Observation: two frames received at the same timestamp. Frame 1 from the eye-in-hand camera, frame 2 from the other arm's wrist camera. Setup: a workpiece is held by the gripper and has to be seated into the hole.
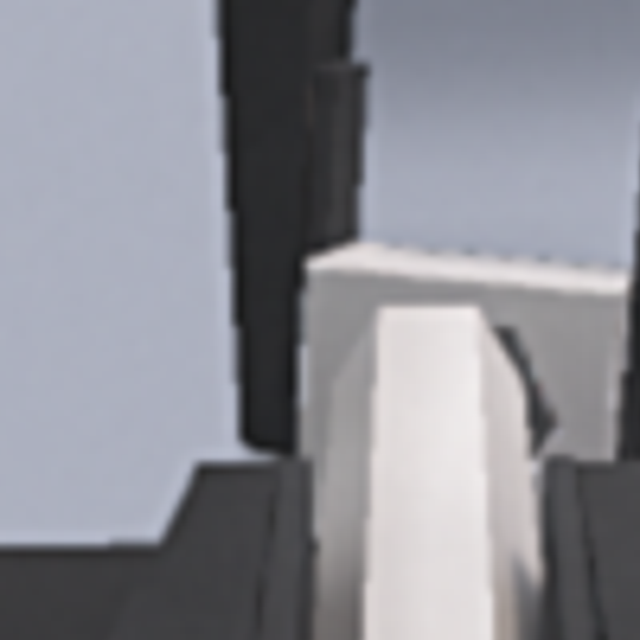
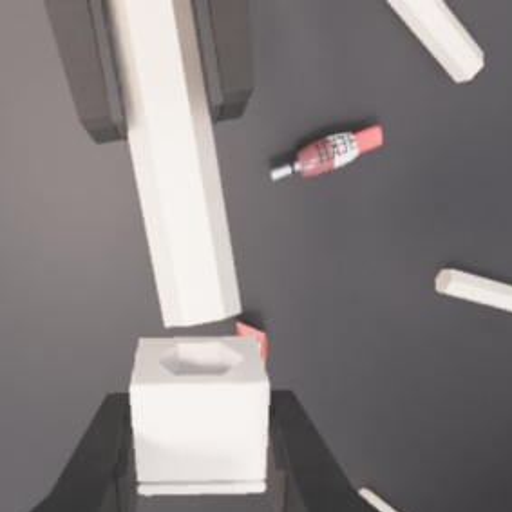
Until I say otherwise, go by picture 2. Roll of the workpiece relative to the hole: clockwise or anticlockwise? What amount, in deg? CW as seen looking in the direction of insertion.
anticlockwise, 3 deg
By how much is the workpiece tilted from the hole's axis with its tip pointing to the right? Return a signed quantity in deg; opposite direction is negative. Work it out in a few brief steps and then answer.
Tip at (203, 319)
50 mm back along its center line: (153, 37)
If it were straight, that would be at (198, 16)
The difference has a component of 48.2 px to the left
At about 5.98 px/mm, that's 48.2 / 5.98 = 8.1 mm
Its tail end leans asin(8.1 / 50) = 9° that way, so its tip points to the right
Answer: 9
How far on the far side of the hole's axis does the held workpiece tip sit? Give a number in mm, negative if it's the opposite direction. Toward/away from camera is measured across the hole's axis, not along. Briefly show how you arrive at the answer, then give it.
Tip at (203, 319), hole at (199, 358)
Gap along the axis ≈ 10.4 mm
Pushed straight in, it lands at (203, 367)
Its miss has a component of 8.7 px nearer to the camera
Scale that way ≈ 1.98 px/mm
Offset = 8.7 / 1.98 = 4.4 mm
Answer: -4.4
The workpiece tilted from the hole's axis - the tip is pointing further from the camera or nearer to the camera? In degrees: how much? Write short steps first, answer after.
If it were straight, the workpiece would be seen about 70° from end-on
It's seen about 85° from end-on
Its tail end leans 85 - 70 = 15° further from the camera, so its tip points nearer to the camera
Answer: nearer, 15 deg
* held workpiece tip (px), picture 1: (428, 383)
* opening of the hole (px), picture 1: (453, 419)
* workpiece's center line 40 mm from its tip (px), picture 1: (428, 625)
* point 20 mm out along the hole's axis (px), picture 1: (418, 456)
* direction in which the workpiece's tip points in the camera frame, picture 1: [-0.02, -0.47, 0.88]
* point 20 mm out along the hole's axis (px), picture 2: (197, 264)
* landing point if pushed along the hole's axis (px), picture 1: (445, 367)
